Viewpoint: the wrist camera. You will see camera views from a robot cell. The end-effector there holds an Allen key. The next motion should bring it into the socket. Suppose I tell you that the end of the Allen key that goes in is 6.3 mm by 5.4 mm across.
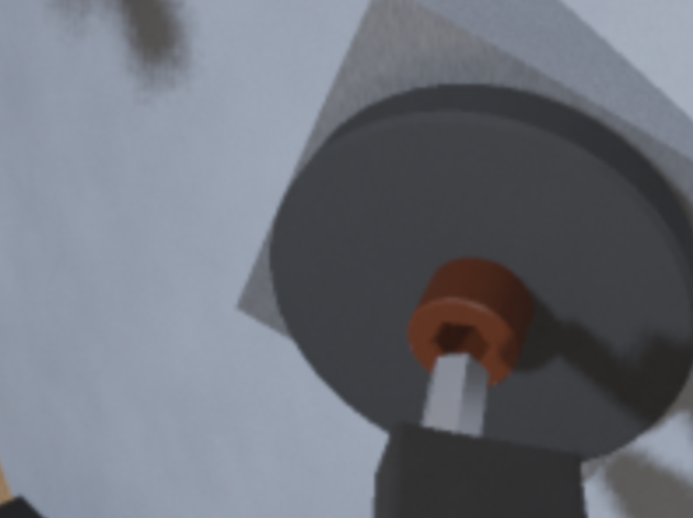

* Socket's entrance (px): (461,346)
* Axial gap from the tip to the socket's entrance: 9.6 mm
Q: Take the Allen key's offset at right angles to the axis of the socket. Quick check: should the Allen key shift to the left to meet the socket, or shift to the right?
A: It should shift to the left.
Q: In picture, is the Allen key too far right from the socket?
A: Yes
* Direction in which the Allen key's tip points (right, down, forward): [0.10, -0.60, 0.79]
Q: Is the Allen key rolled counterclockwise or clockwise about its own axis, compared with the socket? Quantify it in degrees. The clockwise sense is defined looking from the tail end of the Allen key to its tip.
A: Counterclockwise, 8.8°
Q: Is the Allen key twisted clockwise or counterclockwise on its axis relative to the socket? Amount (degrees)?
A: Counterclockwise, 8.8°
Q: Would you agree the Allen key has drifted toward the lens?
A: Yes
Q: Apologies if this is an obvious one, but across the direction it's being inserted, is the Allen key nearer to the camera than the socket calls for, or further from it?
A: nearer
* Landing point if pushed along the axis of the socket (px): (482,316)
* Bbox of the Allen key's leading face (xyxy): [431, 351, 487, 391]
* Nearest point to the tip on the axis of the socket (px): (437,402)
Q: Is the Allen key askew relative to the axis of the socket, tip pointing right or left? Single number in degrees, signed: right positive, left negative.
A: -9.6
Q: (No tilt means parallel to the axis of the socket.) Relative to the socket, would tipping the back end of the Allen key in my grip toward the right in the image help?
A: No
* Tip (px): (459,371)
